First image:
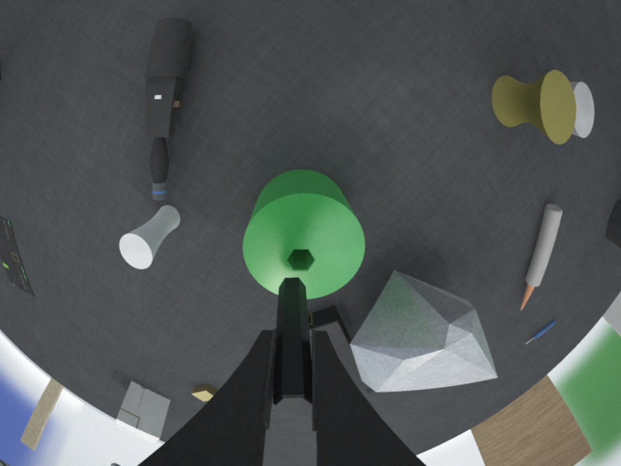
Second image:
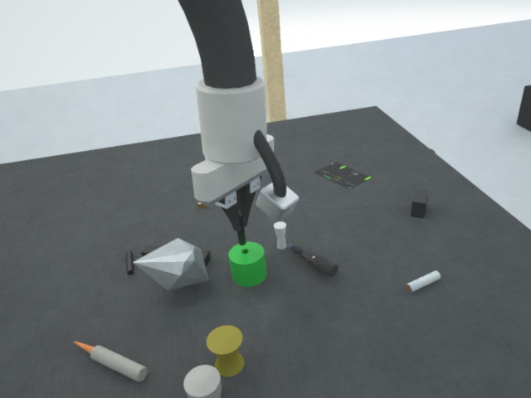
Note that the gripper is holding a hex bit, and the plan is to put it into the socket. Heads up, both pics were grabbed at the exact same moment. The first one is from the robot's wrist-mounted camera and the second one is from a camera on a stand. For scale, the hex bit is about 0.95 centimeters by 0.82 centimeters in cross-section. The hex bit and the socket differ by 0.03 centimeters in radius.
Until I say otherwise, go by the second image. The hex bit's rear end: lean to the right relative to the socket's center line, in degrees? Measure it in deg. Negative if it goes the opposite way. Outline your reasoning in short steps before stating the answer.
Tip at (242, 243)
30 mm back along its center line: (239, 224)
If it were straight, that would be at (239, 224)
The difference has a component of 0.4 px to the right
At about 0.82 px/mm, that's 0.4 / 0.82 = 0.5 mm
Its rear end leans asin(0.5 / 30) = 1° that way, so its tip points to the left
Final answer: 1

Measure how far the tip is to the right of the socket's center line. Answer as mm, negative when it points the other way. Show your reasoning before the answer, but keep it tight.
Tip at (242, 243), socket at (245, 251)
Gap along the axis ≈ 7.1 mm
Pushed straight in, it lands at (243, 248)
Its miss has a component of 1.6 px to the left
Scale that way ≈ 0.8 px/mm
Offset = 1.6 / 0.8 = 2.0 mm
Final answer: -2.0

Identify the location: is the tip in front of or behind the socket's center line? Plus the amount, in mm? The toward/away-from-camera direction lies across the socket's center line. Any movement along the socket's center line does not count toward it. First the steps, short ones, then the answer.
The second image: tip at (242, 243), socket at (245, 251)
The first image: tip at (292, 286), socket at (300, 260)
Let g be the gap along the axis, d the offset away from the second image's camera, and s the offset to the right in the second image
s ≈ -2.0 mm
In the second image it looks 9.7 mm out along the axis: 0.79 g + 0.61 d = 9.7
In the first image it looks -3.5 mm across the axis (right is positive): -0.72 d - 0.69 s = -3.5
Solving: g = 7.0 mm, d = 6.8 mm
Final answer: 6.8 mm behind

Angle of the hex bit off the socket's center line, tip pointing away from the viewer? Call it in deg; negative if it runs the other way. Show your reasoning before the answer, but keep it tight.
Tip at (242, 243)
30 mm back along its center line: (239, 224)
If it were straight, that would be at (239, 224)
The difference has a component of 0.2 px toward the viewer
At about 0.46 px/mm, that's 0.2 / 0.46 = 0.4 mm
Its rear end leans asin(0.4 / 30) = 1° that way, so its tip points away from the viewer
Final answer: 1
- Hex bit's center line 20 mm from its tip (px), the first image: (292, 326)
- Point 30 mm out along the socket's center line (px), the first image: (304, 320)
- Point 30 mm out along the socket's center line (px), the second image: (242, 231)
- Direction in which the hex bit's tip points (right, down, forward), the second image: [0.07, 0.85, 0.53]
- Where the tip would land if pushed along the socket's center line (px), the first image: (292, 274)
